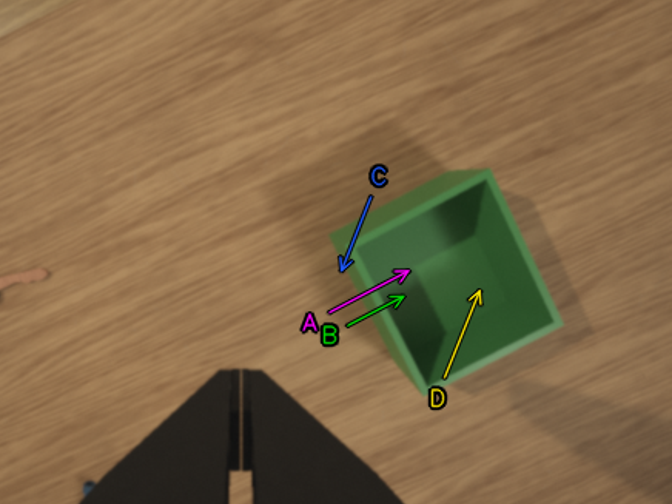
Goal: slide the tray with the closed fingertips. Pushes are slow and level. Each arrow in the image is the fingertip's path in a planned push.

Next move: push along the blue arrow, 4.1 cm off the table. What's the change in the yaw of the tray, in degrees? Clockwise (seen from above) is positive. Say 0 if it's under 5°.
-22
